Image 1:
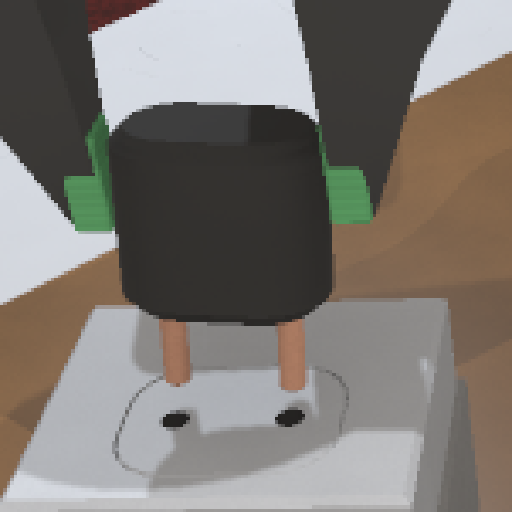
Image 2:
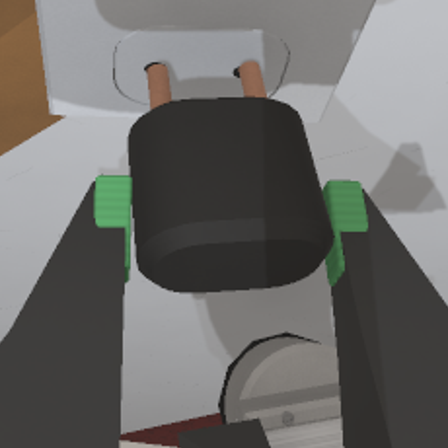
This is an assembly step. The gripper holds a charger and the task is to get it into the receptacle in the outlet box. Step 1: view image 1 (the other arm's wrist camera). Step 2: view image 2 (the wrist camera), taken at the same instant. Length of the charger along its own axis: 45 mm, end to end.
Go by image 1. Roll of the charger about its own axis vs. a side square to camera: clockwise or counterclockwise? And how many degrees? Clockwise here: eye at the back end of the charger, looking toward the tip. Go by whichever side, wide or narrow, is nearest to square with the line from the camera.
Clockwise, 14°
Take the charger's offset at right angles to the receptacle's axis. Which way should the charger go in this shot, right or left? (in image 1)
It should go left.
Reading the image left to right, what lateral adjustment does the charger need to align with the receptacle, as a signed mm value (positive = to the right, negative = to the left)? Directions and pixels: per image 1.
-1.7 mm
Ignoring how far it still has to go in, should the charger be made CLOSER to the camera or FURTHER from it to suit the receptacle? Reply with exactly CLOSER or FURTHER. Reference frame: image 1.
CLOSER
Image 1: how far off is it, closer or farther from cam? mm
farther, 5.0 mm
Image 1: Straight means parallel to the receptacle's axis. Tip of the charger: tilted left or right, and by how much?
Left by 7°
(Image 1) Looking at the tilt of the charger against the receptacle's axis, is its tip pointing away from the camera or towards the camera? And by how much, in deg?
Towards, 5°
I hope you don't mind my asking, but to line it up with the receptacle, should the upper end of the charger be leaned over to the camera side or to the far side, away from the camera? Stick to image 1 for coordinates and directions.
Camera side
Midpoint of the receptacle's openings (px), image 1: (232, 418)
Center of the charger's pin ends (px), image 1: (235, 383)
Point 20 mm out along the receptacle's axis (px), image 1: (210, 315)
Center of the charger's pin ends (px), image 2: (203, 68)
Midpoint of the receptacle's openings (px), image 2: (199, 70)
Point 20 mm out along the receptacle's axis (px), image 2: (203, 152)
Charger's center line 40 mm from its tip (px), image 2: (233, 242)
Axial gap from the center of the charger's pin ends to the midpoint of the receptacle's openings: 3.2 mm
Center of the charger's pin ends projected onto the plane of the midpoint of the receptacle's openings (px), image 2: (202, 55)
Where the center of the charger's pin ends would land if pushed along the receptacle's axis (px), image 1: (239, 399)
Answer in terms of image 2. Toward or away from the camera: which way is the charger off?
Toward the camera
